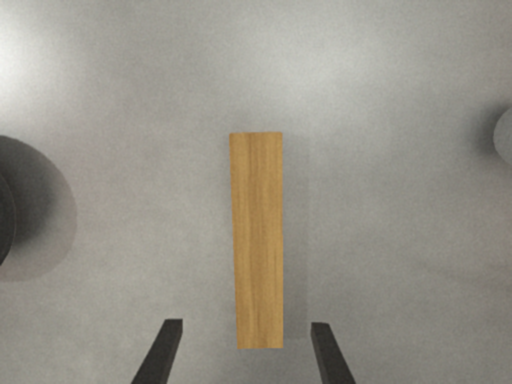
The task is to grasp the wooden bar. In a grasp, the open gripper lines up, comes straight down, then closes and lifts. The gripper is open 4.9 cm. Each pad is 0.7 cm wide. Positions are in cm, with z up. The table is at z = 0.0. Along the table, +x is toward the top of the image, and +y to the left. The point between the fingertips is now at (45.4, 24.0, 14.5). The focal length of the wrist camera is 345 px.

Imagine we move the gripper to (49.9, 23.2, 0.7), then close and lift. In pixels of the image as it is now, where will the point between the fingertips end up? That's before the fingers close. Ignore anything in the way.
(260, 160)

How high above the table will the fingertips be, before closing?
0.7 cm

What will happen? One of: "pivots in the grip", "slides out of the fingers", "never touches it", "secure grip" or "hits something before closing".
secure grip
